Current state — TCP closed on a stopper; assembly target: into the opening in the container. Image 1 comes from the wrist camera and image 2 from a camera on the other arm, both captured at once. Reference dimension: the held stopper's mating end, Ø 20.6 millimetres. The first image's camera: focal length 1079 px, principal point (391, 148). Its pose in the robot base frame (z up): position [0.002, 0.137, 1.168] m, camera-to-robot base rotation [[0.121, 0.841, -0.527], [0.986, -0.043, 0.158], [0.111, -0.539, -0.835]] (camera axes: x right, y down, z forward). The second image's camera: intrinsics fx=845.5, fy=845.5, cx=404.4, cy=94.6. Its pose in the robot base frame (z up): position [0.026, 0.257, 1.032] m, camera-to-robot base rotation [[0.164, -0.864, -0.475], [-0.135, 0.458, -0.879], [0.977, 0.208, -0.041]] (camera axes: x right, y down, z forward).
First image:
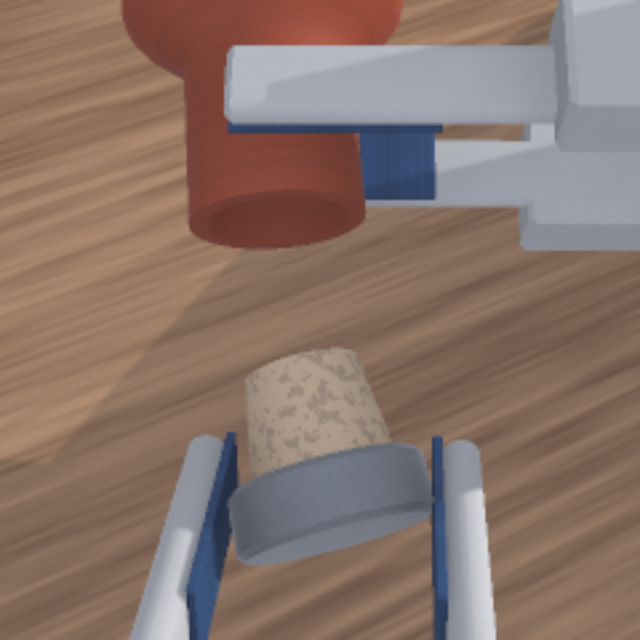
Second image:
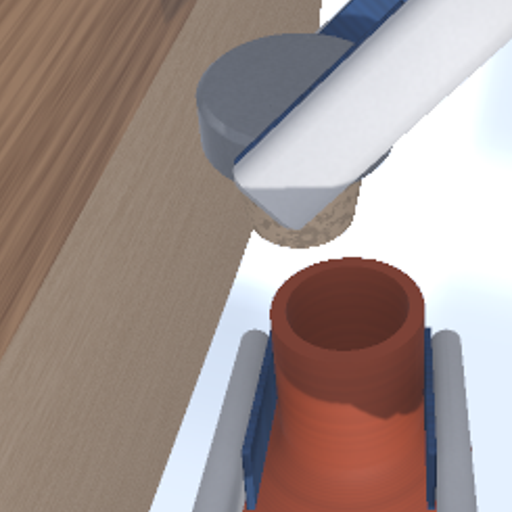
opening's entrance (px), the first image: (278, 221)
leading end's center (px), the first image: (301, 369)
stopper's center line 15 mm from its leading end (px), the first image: (324, 468)
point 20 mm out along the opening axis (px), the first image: (286, 351)
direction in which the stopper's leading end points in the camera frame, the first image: [-0.25, -0.87, 0.42]
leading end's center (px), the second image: (301, 209)
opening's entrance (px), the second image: (347, 305)
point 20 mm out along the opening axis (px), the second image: (343, 210)
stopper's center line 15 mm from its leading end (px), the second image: (299, 136)
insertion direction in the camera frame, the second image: [0.00, 0.89, 0.46]
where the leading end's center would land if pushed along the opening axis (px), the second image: (308, 311)
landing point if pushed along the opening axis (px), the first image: (292, 234)
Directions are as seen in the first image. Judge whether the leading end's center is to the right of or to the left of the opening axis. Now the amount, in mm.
2.0 mm right
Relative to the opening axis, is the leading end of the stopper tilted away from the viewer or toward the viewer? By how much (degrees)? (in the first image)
3.6 deg away
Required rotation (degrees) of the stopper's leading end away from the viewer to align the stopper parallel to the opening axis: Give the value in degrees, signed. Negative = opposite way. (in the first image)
-3.6
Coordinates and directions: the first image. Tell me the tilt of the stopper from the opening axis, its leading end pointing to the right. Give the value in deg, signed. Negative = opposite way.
-8.6
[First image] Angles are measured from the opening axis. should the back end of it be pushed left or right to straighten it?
left
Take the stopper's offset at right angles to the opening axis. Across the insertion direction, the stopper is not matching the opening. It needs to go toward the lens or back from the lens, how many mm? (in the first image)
Toward the lens, 6.5 mm.
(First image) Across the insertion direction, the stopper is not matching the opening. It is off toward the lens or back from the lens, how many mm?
Back from the lens, 6.5 mm.
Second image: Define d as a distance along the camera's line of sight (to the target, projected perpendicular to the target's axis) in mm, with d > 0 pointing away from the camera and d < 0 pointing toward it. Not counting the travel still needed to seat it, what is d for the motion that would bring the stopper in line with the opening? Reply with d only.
0.7
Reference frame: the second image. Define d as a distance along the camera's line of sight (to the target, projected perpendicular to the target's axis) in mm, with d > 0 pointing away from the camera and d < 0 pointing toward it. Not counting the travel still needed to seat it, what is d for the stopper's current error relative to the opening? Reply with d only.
-0.7
